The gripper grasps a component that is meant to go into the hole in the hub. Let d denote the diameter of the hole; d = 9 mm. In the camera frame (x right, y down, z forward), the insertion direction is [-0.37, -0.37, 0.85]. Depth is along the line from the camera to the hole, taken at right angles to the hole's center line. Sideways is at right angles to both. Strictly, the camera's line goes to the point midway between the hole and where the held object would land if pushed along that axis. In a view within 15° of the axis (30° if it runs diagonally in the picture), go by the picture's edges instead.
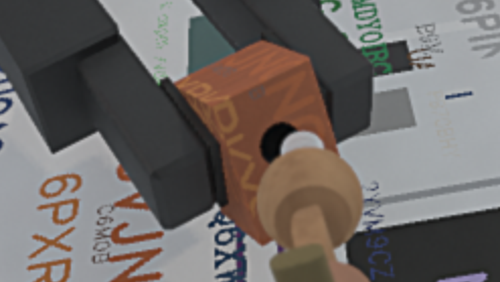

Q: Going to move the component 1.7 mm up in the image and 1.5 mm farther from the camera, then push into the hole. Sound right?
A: No. That move goes the wrong way. Swing the component's tail end 19 degrees up in the image and 16 degrees farther from the camera, pivoting on its tip. Move the component 1.7 mm down in the image and 1.5 mm farther from the camera. Then slide it straight in.
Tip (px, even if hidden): (301, 146)
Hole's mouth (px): (280, 144)
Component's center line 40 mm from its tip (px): (318, 256)
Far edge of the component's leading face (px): (313, 154)
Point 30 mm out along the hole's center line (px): (357, 189)
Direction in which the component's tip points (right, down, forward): [0.03, -0.53, 0.85]
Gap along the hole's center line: 9.8 mm
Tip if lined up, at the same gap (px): (303, 157)
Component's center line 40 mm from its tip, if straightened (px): (422, 214)
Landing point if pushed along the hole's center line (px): (278, 133)
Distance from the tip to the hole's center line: 2.3 mm
